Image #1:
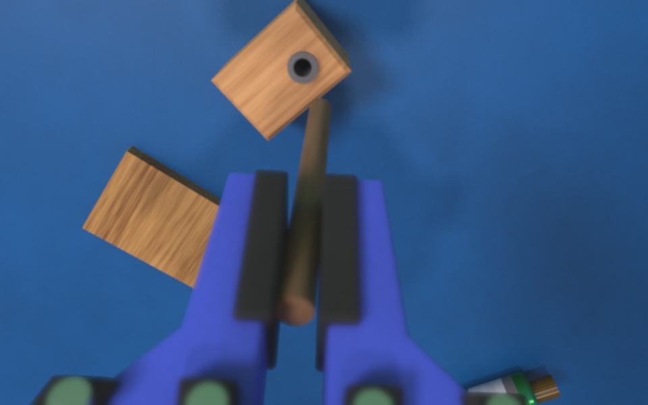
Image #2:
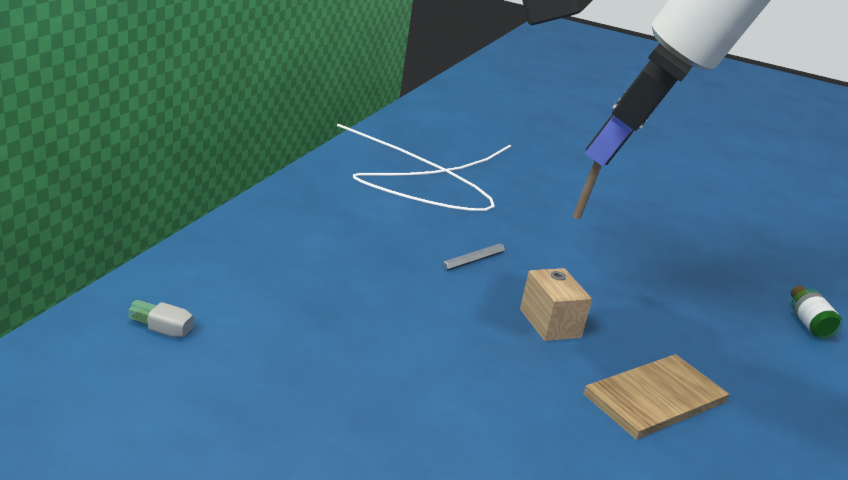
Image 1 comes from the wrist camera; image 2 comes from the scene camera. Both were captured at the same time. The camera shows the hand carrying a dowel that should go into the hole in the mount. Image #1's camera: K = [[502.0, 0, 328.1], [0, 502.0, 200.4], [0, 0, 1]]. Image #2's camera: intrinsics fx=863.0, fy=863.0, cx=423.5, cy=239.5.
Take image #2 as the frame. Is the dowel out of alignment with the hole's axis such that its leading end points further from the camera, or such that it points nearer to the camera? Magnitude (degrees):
Further, 3.0°
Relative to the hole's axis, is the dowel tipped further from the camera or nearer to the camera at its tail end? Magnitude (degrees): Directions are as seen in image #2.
Nearer, 3.0°
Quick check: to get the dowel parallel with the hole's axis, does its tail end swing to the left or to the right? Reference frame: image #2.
Left
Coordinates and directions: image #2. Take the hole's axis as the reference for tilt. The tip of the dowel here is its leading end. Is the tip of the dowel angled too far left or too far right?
Too far left
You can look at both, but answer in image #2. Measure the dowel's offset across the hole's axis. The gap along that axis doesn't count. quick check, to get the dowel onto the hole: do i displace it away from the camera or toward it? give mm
toward the camera, 6.1 mm
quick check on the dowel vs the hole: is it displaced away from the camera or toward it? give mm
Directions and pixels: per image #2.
away from the camera, 6.1 mm
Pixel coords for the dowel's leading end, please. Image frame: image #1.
(320, 108)
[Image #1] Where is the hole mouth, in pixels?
(302, 68)
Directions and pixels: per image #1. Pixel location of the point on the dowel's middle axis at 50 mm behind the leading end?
(306, 218)
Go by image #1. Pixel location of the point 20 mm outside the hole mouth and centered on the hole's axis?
(300, 81)
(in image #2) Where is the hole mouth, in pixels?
(558, 274)
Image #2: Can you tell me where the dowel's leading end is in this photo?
(576, 217)
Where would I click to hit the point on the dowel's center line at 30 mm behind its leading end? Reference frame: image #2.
(591, 178)
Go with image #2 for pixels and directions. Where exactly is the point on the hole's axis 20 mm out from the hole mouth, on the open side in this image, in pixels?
(564, 249)
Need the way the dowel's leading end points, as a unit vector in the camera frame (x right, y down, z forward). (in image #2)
[-0.24, 0.82, 0.53]
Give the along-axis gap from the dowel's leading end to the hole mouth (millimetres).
42.9 mm
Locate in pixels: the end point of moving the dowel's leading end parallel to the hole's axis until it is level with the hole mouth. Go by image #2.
(562, 271)
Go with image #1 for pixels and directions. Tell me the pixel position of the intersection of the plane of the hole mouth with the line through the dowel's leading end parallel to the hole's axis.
(321, 72)
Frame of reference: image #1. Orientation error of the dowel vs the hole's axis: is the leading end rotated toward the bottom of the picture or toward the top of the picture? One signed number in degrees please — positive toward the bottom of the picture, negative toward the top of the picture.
-6.7
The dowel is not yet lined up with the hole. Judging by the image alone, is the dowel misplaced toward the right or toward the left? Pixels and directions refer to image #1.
Toward the right
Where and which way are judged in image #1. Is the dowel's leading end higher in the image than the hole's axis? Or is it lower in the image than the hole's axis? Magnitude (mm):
Lower, 1.6 mm
